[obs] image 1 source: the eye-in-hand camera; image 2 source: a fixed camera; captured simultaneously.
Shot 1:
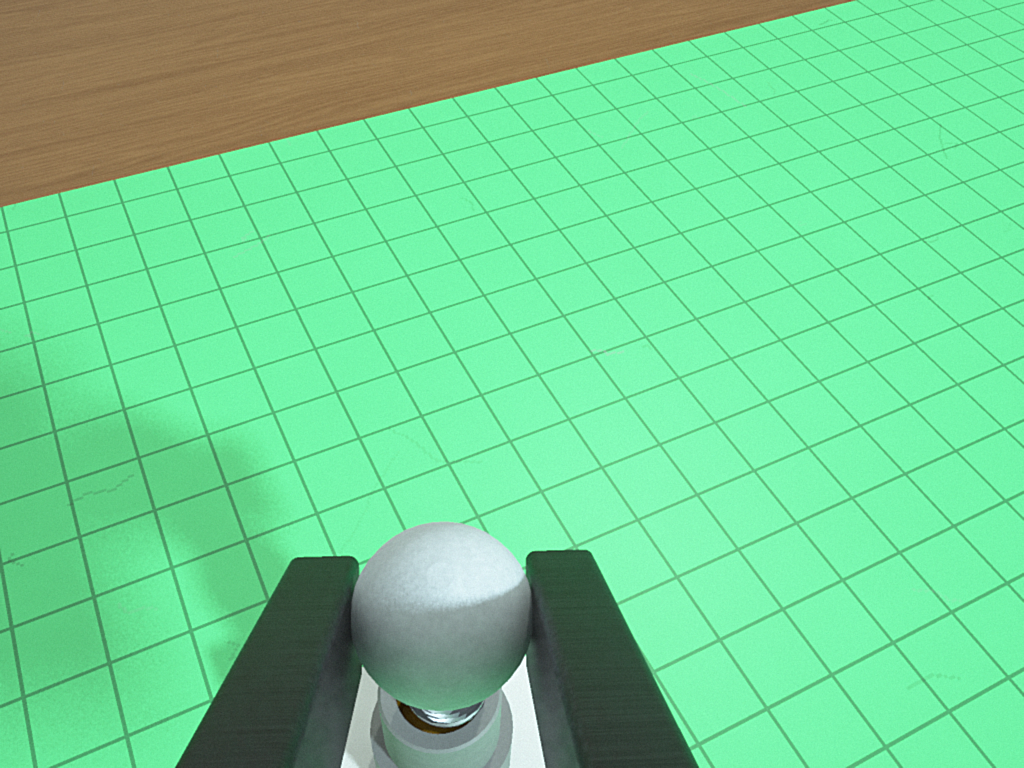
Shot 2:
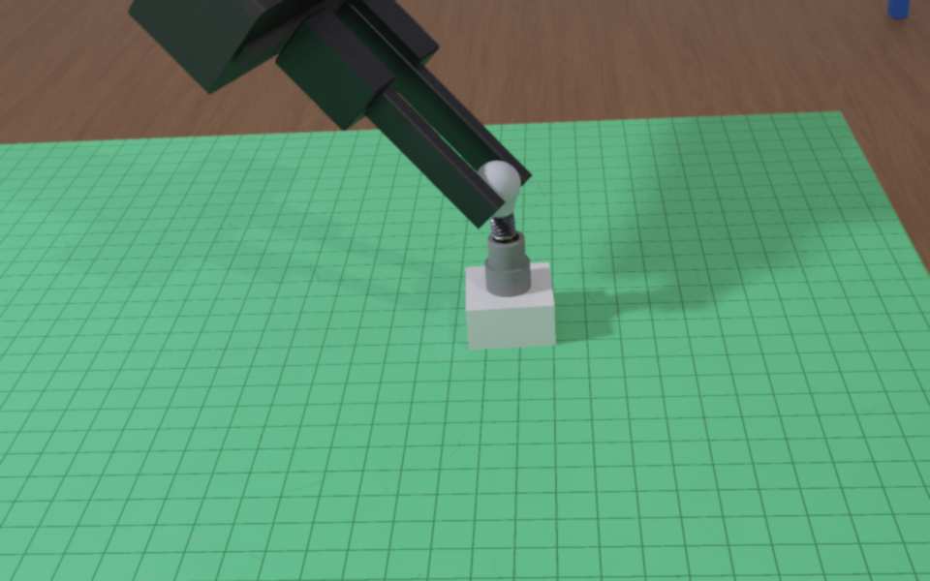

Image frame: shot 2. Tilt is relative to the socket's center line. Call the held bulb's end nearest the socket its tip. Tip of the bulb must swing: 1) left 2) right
1
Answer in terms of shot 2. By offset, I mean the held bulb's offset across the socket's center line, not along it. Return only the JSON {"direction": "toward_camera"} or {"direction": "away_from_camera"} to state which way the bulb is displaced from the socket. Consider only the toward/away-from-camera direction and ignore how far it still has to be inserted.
{"direction": "toward_camera"}
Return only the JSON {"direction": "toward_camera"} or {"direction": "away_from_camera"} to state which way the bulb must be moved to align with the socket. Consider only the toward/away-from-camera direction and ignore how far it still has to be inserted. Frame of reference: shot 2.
{"direction": "away_from_camera"}
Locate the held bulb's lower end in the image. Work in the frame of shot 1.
(446, 686)
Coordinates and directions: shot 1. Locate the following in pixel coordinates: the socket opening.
(440, 689)
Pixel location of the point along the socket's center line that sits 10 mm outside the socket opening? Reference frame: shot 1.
(438, 658)
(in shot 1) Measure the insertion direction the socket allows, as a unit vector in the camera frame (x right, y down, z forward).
[-0.03, 0.66, 0.75]
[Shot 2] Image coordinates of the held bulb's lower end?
(504, 234)
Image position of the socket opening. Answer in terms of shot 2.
(506, 237)
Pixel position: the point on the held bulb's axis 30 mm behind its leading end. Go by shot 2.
(495, 175)
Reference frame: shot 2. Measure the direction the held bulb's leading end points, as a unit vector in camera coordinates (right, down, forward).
[0.14, 0.87, 0.46]
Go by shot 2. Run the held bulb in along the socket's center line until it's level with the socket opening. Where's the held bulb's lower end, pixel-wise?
(504, 238)
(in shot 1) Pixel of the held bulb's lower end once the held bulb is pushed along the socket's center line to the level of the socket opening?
(446, 691)
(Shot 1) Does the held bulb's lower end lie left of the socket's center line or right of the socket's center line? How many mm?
right, 0.9 mm
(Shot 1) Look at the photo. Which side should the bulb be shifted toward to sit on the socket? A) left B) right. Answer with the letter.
A
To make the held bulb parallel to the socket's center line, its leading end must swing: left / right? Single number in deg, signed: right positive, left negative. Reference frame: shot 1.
0
